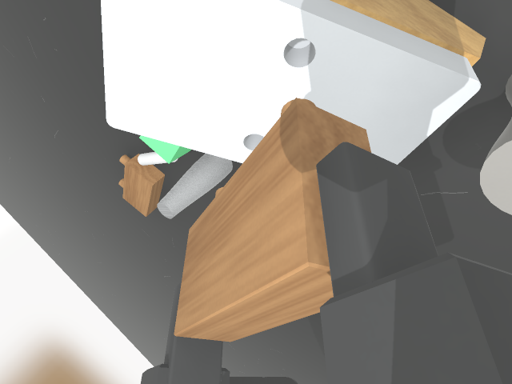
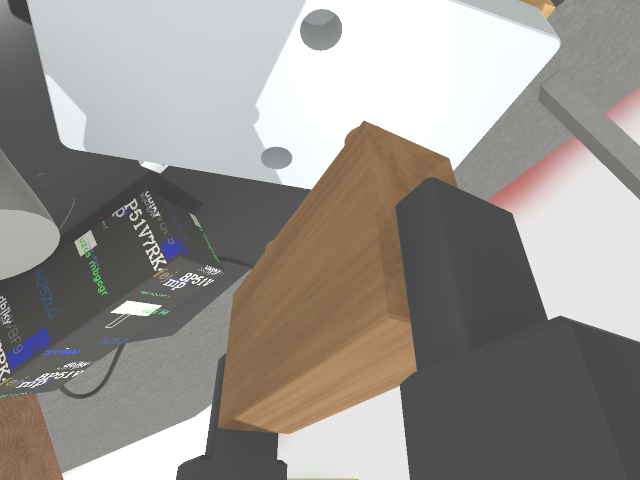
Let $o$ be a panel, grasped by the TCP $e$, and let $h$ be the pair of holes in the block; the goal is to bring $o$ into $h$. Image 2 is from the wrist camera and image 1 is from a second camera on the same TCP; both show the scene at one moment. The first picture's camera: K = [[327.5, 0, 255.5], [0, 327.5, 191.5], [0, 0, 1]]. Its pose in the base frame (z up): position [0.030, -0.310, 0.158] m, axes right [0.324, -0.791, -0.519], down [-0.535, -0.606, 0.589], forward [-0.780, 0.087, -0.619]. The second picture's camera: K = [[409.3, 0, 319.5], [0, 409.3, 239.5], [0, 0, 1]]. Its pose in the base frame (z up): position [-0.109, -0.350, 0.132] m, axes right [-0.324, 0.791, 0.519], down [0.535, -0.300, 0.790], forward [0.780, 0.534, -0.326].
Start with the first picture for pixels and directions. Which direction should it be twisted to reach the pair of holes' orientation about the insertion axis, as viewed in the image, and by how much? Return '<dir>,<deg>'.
counterclockwise,9.2
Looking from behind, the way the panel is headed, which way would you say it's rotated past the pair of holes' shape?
Clockwise.
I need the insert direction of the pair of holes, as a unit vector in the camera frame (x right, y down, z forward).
[0.07, -0.81, 0.58]
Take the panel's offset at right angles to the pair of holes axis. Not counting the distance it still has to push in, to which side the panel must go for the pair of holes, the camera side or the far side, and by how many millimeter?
To the far side, 4.3 mm.
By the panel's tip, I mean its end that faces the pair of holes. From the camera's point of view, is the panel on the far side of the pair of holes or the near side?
The near side
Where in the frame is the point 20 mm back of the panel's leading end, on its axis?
(256, 218)
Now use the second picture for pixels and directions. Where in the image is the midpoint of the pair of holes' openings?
(295, 104)
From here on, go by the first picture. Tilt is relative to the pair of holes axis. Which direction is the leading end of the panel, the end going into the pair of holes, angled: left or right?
left
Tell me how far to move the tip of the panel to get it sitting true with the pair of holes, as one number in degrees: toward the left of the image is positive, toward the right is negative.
-3.0°
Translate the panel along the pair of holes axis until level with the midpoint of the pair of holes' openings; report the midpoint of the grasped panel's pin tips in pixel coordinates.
(263, 93)
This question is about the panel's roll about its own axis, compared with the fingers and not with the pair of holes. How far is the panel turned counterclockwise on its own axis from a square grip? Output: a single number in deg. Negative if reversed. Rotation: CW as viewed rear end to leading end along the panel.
+2.0
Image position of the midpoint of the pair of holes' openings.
(274, 104)
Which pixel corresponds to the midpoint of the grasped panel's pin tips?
(258, 158)
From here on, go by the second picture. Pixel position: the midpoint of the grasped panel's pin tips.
(317, 201)
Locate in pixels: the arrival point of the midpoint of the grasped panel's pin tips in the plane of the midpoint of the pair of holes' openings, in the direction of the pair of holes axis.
(310, 116)
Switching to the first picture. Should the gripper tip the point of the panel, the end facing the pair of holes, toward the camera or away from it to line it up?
Away from it
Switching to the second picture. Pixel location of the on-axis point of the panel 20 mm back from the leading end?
(318, 275)
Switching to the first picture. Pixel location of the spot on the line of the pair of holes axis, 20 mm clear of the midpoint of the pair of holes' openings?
(271, 145)
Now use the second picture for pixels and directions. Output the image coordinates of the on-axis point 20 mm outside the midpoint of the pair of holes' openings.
(298, 159)
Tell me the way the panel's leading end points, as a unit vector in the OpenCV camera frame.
[-0.02, -0.81, 0.58]
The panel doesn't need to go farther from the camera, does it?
No, it doesn't.
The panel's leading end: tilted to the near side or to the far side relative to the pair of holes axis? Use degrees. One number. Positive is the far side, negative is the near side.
+2.6
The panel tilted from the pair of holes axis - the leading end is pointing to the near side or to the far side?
Far side
